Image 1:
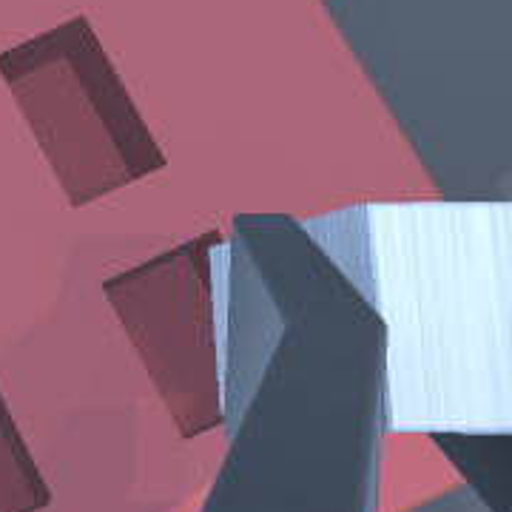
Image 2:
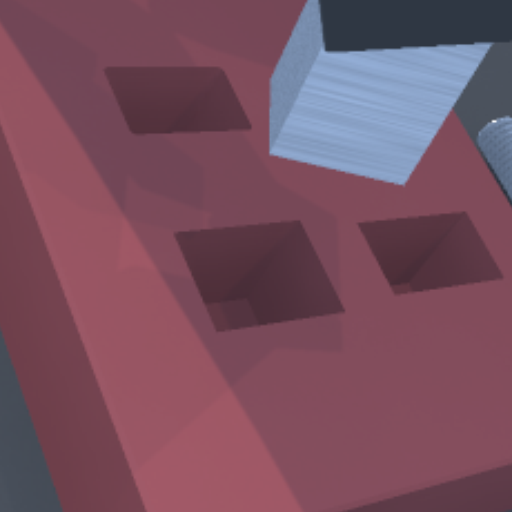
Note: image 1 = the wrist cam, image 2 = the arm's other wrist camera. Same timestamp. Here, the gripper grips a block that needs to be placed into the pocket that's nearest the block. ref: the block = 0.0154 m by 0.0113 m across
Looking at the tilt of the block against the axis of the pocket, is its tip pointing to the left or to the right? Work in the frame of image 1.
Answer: left

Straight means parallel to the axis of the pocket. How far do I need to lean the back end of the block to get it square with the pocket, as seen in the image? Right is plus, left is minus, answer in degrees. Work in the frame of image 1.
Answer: -2°

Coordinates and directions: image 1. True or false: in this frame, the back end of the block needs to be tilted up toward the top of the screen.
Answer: True

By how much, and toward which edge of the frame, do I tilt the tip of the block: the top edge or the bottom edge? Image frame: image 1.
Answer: 5° toward the bottom edge

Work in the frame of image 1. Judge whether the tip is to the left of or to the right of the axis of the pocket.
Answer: right

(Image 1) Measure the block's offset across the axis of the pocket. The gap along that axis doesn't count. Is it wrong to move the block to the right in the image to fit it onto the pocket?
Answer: Yes

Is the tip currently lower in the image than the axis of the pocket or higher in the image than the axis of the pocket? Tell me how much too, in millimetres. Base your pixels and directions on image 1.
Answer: lower, 2.6 mm

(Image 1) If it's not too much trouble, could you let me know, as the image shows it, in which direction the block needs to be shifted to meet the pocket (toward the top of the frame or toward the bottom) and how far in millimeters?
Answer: Toward the top of the frame, 2.6 mm

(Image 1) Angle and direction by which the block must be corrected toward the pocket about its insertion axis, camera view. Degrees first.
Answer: 25° counterclockwise

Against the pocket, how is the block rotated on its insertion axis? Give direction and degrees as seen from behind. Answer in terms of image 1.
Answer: Clockwise 25°
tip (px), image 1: (274, 329)
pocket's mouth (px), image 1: (200, 332)
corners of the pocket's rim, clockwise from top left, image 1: (100, 283), (216, 228), (304, 383), (184, 441)
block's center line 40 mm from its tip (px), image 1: (435, 317)
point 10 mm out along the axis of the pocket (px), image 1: (219, 322)
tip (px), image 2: (335, 133)
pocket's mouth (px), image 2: (260, 272)
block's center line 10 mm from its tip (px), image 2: (368, 72)
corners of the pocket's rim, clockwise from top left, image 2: (173, 232), (299, 220), (345, 312), (216, 332)
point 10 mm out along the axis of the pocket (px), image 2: (293, 224)
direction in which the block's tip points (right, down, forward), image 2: [-0.40, 0.63, 0.66]
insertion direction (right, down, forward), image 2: [-0.47, 0.64, 0.61]
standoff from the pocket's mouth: 27.1 mm
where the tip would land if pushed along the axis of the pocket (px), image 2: (241, 276)
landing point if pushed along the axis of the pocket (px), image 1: (215, 356)
